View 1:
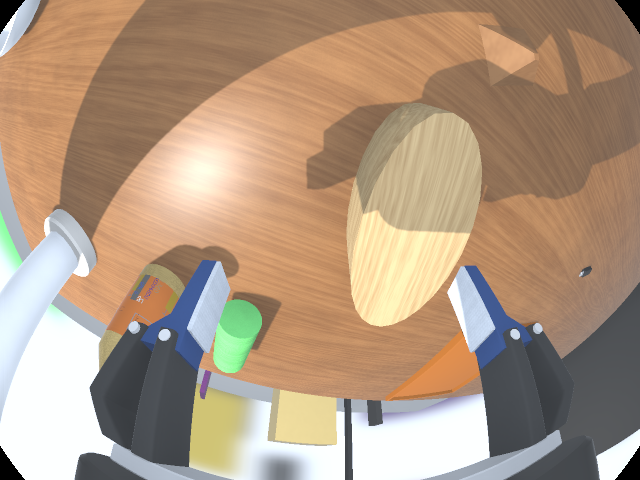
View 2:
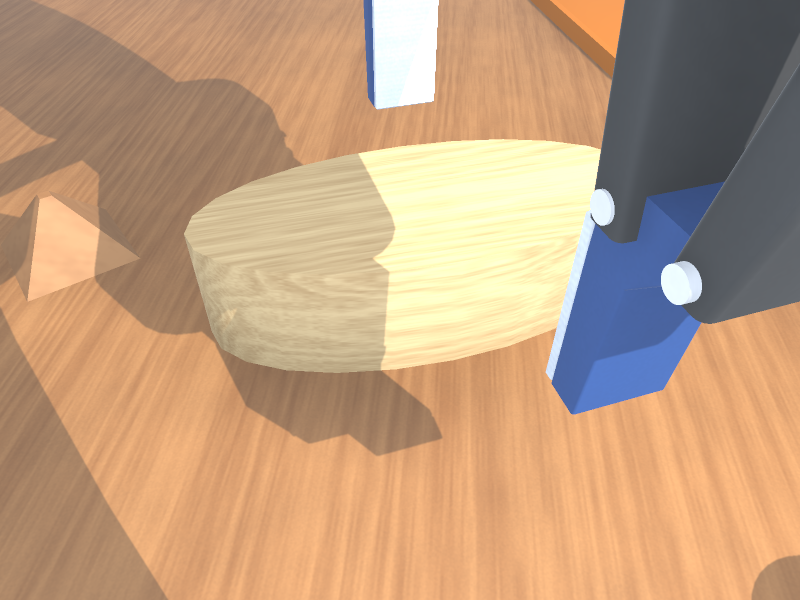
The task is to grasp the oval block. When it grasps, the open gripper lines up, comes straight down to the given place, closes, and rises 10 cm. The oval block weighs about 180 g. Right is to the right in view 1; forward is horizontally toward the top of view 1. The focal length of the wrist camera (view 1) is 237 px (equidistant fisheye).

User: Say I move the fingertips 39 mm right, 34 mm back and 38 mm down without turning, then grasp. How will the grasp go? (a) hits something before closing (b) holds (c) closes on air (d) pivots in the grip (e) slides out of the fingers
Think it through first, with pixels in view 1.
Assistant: Open fingertips: (316, 273) and (463, 273)
Their height above the table: 26 mm
Way in: clear.
The fingers overlap it by 14 mm from their tips.
Width at the pads: 61 mm
Once gripped, the pads press on it about 10° from head-on.
Weight: about 180 g
Center of mass: (403, 230), 31 mm horizontally from the middle of where it's gripped
The pads can hold that.
Answer: b
